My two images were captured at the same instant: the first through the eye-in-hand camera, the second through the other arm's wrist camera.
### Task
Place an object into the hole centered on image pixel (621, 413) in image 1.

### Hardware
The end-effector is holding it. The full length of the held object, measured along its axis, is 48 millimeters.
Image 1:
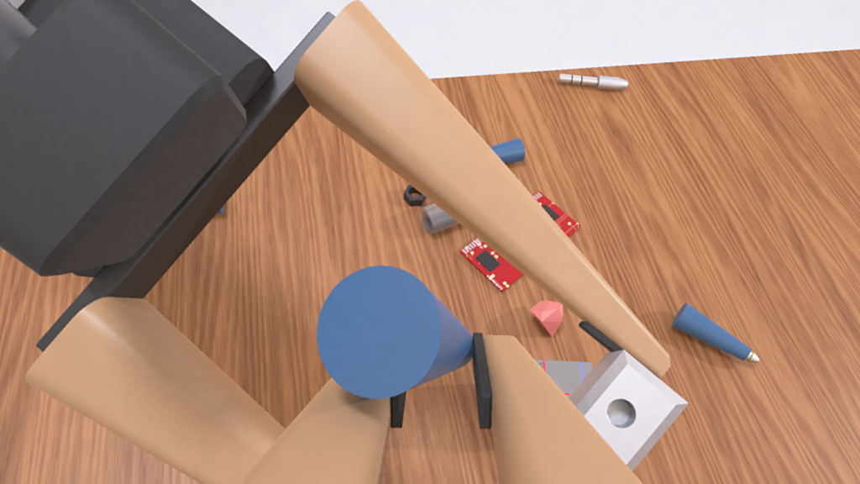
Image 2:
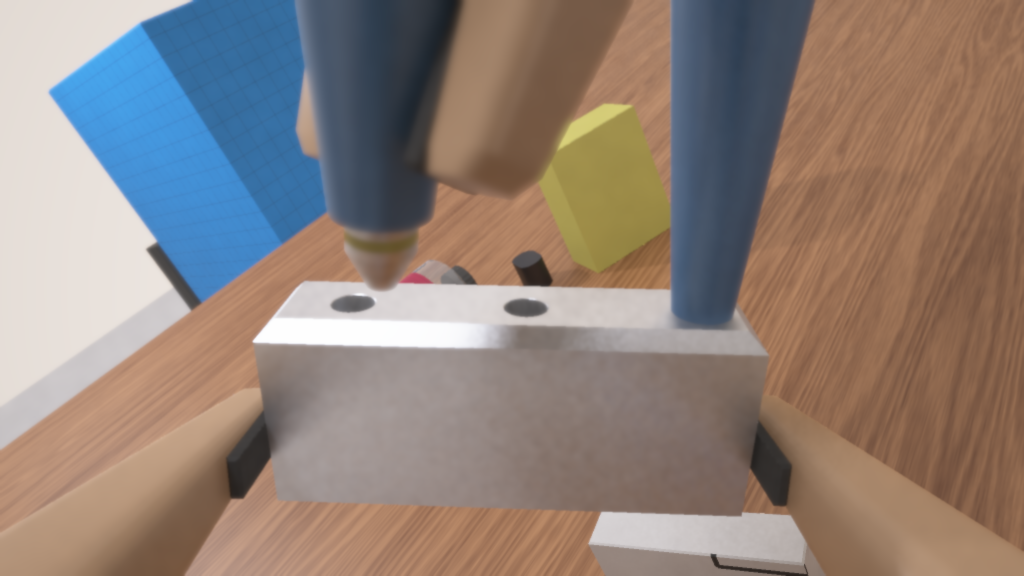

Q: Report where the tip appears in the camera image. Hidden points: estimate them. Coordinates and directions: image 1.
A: (461, 348)

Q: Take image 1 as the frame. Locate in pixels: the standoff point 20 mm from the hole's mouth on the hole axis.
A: (641, 420)

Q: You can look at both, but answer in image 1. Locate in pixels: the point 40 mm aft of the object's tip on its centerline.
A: (397, 334)

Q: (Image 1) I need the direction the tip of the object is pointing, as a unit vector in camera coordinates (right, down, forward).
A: [0.26, 0.21, 0.94]

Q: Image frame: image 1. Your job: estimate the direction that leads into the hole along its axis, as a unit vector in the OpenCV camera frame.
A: [0.13, 0.21, 0.97]

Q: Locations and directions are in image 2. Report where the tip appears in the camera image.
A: (381, 283)

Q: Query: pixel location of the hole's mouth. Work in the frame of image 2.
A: (353, 303)

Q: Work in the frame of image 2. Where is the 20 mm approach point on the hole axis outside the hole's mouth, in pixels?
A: (340, 157)

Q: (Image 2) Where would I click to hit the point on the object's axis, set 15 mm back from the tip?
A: (381, 102)

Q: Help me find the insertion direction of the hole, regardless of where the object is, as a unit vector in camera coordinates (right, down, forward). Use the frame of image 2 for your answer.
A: [-0.01, 0.92, 0.40]

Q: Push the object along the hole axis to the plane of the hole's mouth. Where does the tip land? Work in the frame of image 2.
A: (394, 455)

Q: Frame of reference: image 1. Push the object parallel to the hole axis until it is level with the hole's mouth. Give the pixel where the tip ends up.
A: (467, 351)

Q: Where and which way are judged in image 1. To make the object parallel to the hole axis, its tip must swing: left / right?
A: Left

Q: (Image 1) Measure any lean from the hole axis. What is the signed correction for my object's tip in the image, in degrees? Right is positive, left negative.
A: -8°

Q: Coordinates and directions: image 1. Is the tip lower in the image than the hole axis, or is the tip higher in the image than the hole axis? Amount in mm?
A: Higher, 13.2 mm

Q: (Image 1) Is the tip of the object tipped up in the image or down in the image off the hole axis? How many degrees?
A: 0°

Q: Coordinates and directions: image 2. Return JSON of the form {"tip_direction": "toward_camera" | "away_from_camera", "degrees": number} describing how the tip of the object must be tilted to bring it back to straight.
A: {"tip_direction": "toward_camera", "degrees": 7}
